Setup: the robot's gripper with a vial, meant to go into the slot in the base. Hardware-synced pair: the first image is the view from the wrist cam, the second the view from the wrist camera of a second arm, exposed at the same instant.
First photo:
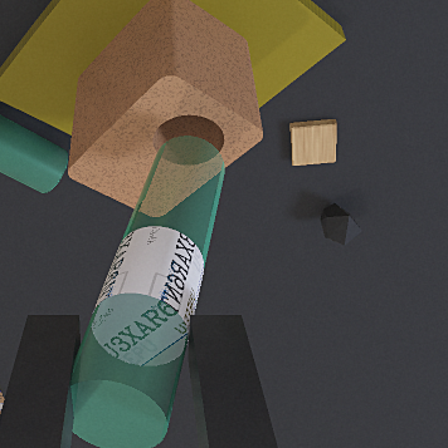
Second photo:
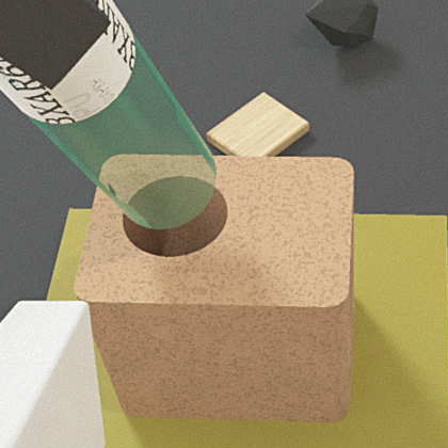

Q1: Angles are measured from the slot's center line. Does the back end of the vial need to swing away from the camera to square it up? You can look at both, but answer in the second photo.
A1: Yes

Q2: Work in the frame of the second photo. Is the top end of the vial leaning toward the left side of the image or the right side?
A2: Left side

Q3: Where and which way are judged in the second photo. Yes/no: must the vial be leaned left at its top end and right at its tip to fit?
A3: no
